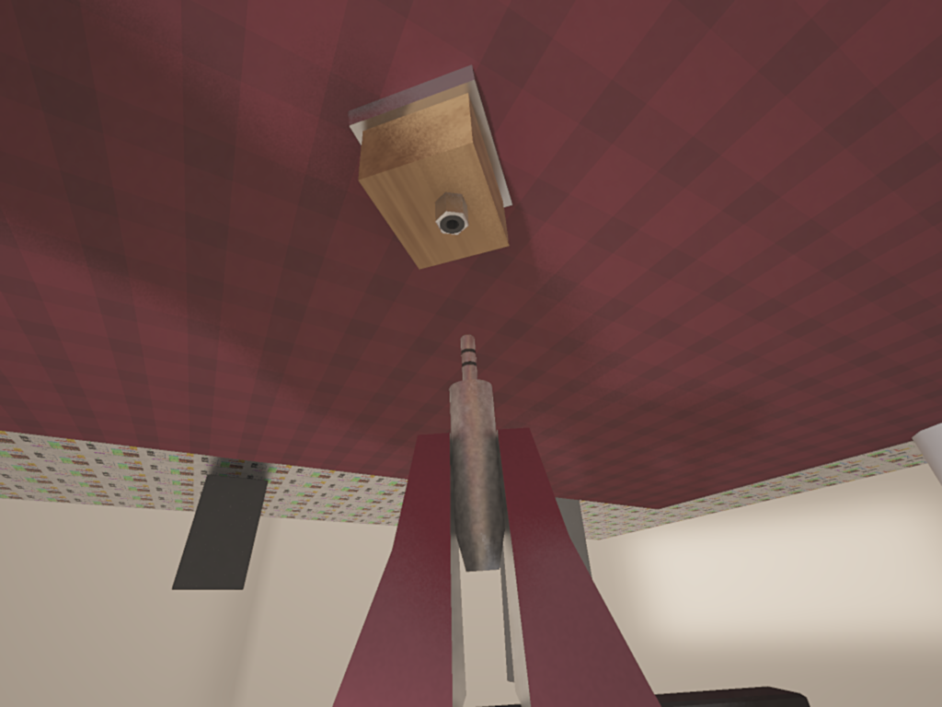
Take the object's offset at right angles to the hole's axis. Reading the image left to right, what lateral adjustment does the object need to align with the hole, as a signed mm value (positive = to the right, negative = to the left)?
-2.2 mm
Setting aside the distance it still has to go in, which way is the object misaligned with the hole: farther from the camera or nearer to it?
Farther
